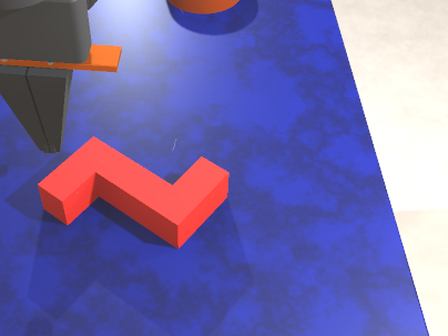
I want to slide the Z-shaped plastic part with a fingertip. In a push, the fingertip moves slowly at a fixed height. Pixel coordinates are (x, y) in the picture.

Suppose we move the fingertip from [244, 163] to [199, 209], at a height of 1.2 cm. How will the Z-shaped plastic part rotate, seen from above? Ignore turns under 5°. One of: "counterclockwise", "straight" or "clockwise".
clockwise
